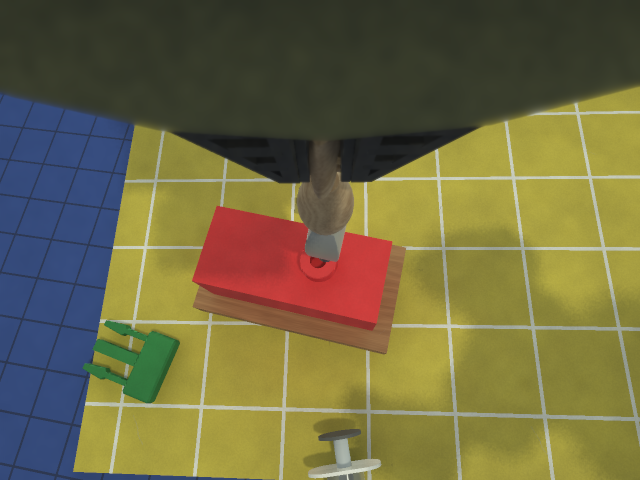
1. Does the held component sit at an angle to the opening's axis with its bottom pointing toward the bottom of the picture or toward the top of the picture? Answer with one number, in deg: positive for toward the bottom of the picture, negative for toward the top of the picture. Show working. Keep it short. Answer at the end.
Bottom at x=326, y=253
50 mm back along its center line: x=325, y=208
If it were straight, that would be at x=317, y=206
The difference has a component of 2.3 px toward the bottom of the picture
At about 3.22 px/mm, that's 2.3 / 3.22 = 0.7 mm
Its rear end leans asin(0.7 / 50) = 1° that way, so its bottom points toward the top of the picture
Answer: -1
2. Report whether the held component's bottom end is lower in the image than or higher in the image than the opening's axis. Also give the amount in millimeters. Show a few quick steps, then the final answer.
Bottom at x=326, y=253, opening at x=318, y=260
Gap along the axis ≈ 20.6 mm
Pushed straight in, it lands at x=328, y=266
Its miss has a component of 6.2 px toward the bottom of the picture
Scale that way ≈ 2.15 px/mm
Offset = 6.2 / 2.15 = 2.9 mm
Answer: lower, 2.9 mm
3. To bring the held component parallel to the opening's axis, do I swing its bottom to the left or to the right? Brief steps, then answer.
Bottom at x=326, y=253
50 mm back along its center line: x=325, y=208
If it were straight, that would be at x=317, y=206
The difference has a component of 7.7 px to the right
At about 3.46 px/mm, that's 7.7 / 3.46 = 2.2 mm
Its rear end leans asin(2.2 / 50) = 3° that way, so its bottom points to the left
Answer: right
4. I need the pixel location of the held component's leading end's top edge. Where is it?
x=326, y=245
